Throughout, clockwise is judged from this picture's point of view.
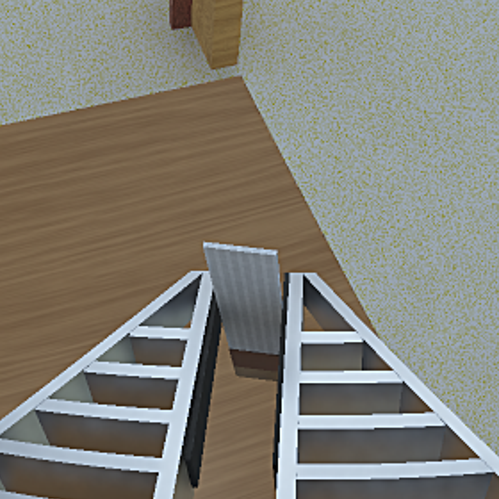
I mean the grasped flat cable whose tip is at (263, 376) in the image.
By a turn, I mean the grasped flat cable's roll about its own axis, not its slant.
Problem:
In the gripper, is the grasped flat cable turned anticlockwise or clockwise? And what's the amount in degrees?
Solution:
6.7° clockwise
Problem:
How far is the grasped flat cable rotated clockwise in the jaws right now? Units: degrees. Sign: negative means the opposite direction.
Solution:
6.7
